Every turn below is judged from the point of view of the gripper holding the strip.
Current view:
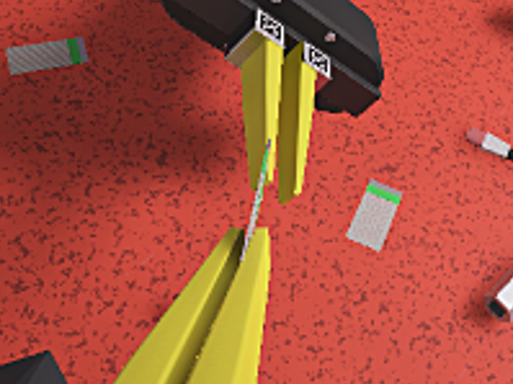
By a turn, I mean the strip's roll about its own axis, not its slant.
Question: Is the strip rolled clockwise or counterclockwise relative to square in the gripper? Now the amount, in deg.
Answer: clockwise, 13°
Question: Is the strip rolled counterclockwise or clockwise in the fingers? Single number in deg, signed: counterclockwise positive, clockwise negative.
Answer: -13
